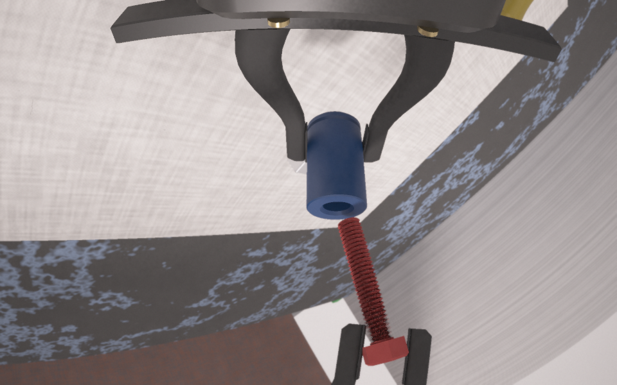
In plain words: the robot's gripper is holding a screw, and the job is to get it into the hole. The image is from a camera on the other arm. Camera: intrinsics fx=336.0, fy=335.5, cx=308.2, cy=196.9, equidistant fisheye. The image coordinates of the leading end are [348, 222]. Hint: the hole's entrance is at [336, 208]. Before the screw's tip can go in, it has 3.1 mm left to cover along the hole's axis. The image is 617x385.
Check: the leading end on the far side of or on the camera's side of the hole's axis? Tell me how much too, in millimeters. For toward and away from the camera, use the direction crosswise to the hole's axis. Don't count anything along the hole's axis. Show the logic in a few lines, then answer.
Leading end at [348, 222], hole at [336, 208]
Gap along the axis ≈ 3.1 mm
Pushed straight in, it lands at [347, 213]
Its miss has a component of 5.1 px away from the camera
Scale that way ≈ 1.16 px/mm
Offset = 5.1 / 1.16 = 4.4 mm
Final answer: Far side, 4.4 mm
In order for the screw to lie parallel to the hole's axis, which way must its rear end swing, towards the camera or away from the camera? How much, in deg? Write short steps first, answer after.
If it were straight, the screw would be seen about 69° from end-on
It's seen about 69° from end-on
Its rear end leans 69 - 69 = 0°
Final answer: 0°
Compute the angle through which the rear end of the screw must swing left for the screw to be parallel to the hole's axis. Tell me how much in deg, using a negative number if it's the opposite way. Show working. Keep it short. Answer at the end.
Leading end at [348, 222]
30 mm back along its center line: [372, 307]
If it were straight, that would be at [351, 310]
The difference has a component of 21.6 px right
At about 3.19 px/mm, that's 21.6 / 3.19 = 6.8 mm
Its rear end leans asin(6.8 / 30) = 13° that way, so its leading end points left
Final answer: 13
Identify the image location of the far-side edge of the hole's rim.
[337, 214]
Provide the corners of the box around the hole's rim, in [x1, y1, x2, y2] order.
[323, 203, 350, 214]
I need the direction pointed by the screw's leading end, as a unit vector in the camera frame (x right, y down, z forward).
[-0.22, -0.86, 0.46]
